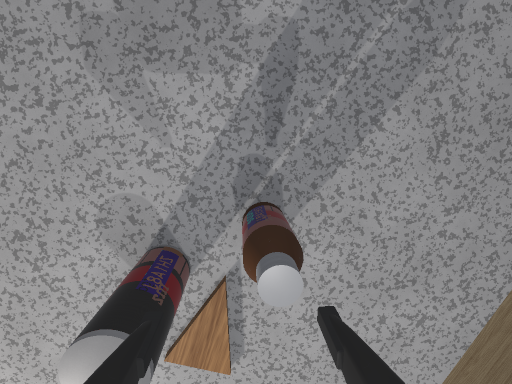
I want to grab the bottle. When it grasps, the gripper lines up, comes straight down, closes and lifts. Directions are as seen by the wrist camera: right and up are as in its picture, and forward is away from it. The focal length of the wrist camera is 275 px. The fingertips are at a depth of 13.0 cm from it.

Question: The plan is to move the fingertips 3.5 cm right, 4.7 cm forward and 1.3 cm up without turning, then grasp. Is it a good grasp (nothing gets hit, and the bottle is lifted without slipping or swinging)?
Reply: No

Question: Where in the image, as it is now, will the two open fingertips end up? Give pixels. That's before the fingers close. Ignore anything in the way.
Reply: (243, 264) and (354, 261)

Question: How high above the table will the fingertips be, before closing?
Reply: 11.4 cm

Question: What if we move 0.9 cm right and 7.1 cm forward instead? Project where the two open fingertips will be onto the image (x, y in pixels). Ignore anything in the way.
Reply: (210, 273) and (308, 271)

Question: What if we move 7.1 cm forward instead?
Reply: (197, 273) and (295, 271)

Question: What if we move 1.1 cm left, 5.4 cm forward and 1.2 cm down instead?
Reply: (175, 300) and (283, 297)

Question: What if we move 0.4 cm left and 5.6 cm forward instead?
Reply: (185, 280) and (292, 277)

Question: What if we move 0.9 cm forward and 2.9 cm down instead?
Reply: (170, 368) and (313, 362)

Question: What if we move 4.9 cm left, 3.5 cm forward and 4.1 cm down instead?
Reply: (102, 360) and (223, 355)

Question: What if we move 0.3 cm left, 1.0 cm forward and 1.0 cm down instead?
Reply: (166, 328) and (307, 323)
